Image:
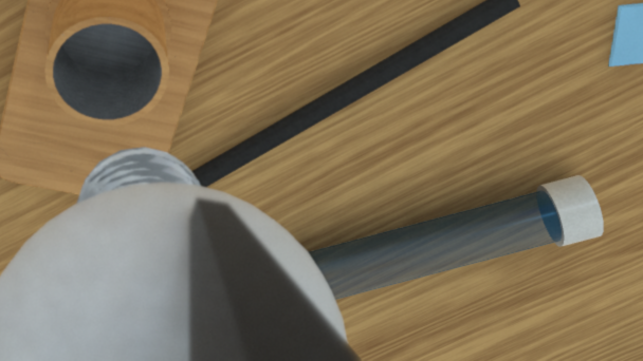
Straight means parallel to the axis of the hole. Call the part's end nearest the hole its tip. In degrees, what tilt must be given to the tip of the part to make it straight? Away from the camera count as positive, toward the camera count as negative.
-12°
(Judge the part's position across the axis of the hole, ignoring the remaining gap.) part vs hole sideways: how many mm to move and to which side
7.2 mm, left
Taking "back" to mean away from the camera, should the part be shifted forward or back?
forward
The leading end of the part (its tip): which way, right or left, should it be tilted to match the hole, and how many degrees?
Right, 2°
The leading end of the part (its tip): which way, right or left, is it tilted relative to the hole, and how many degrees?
Left, 2°
